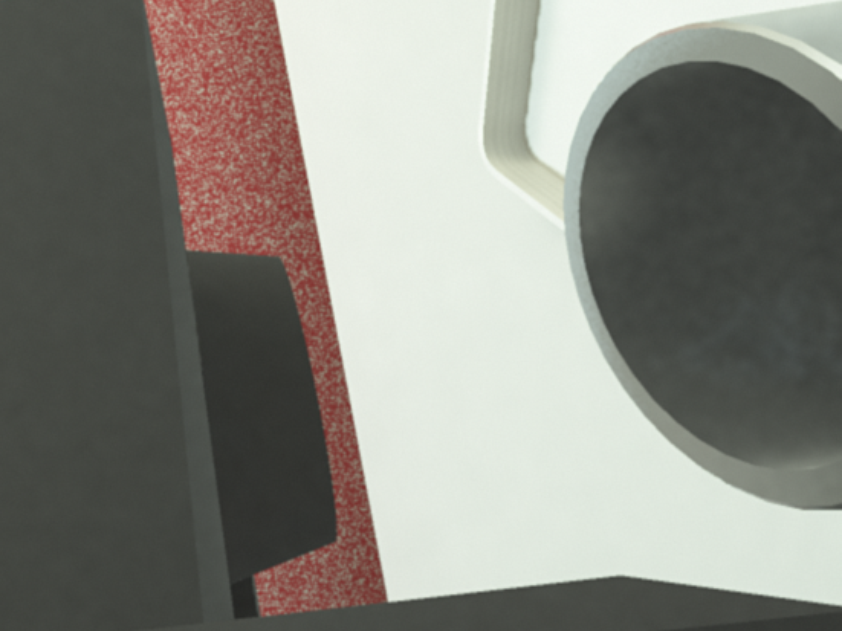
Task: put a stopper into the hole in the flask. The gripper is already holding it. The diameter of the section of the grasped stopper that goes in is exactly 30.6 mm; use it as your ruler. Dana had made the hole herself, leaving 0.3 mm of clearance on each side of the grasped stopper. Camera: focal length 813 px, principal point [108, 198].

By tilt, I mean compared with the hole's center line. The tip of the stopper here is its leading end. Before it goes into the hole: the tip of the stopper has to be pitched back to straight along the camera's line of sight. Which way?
Away from the lens
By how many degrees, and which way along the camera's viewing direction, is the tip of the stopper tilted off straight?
9° toward the camera
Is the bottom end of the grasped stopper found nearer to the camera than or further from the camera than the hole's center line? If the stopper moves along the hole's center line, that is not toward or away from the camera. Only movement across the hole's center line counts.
further
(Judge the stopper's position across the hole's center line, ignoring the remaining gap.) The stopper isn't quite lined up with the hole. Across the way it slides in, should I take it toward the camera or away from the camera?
toward
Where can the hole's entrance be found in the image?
[706, 261]
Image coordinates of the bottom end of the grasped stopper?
[303, 393]
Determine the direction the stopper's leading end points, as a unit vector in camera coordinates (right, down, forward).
[0.98, -0.17, -0.11]
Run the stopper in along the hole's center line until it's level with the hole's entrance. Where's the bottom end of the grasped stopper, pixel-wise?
[660, 332]
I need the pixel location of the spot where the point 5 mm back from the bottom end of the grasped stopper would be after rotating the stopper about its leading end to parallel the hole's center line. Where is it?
[245, 402]
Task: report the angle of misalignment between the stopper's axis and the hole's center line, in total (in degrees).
9
